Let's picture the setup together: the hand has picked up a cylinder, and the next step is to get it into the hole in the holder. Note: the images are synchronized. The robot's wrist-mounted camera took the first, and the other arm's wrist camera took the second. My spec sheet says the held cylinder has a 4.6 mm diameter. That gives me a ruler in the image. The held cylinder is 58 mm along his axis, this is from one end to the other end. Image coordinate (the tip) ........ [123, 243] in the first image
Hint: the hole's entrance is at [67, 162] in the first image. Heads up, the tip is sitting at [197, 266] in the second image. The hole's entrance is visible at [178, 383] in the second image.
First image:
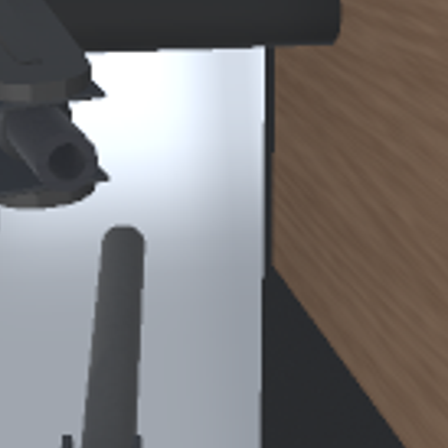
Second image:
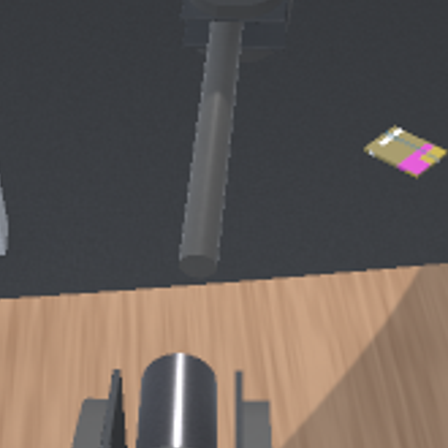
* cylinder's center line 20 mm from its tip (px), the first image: [115, 348]
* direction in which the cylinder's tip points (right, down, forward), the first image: [-0.01, -0.41, 0.91]
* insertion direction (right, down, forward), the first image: [-0.36, -0.30, 0.88]
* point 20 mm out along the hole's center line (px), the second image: [183, 277]
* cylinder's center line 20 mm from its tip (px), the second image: [212, 143]
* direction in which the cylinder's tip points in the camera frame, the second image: [-0.07, 0.73, -0.67]
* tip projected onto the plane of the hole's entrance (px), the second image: [195, 380]
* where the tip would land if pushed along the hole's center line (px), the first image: [65, 175]
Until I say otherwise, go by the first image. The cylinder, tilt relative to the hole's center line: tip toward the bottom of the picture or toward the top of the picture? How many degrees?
6° up
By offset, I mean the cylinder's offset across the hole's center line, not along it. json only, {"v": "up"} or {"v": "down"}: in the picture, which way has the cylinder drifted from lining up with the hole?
{"v": "down"}
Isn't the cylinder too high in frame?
No
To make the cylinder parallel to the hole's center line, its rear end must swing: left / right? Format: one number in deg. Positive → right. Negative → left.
21
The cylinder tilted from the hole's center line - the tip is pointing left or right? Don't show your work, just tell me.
right
